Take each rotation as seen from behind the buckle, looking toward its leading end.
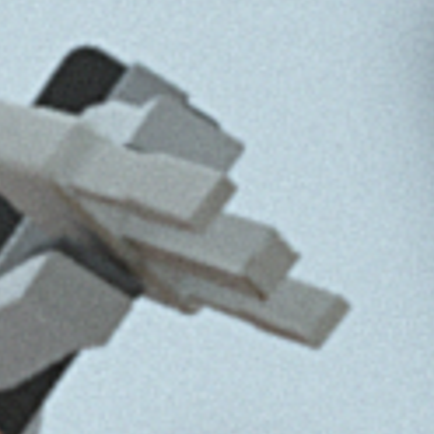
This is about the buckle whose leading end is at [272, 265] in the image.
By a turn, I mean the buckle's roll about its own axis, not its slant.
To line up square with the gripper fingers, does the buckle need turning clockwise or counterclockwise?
clockwise
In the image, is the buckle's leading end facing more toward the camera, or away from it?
toward
